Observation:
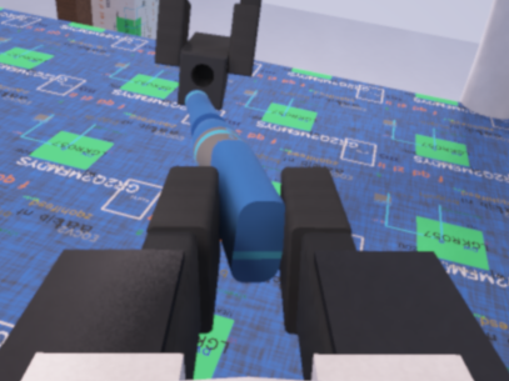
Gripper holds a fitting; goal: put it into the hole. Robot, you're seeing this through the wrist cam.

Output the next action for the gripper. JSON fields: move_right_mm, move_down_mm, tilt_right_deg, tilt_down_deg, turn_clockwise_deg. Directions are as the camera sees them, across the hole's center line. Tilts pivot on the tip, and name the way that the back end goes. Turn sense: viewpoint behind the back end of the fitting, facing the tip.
{"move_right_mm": -0.2, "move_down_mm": -3.8, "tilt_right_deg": -13, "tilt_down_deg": -3, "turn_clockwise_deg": 0}
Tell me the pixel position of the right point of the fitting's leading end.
(208,101)
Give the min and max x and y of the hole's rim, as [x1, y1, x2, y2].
[191, 63, 214, 87]
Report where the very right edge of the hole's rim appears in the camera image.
(214,75)
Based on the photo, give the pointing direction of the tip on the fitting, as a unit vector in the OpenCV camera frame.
[-0.22, -0.49, 0.84]
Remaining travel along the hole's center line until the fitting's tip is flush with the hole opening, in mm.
Can't tell exactly from nearly end-on: about 16 to 39 mm. A look from the side would help.
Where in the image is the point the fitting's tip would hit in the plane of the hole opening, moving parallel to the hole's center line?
(203,84)
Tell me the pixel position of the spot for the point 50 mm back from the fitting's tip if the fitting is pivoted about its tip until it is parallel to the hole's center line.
(179,145)
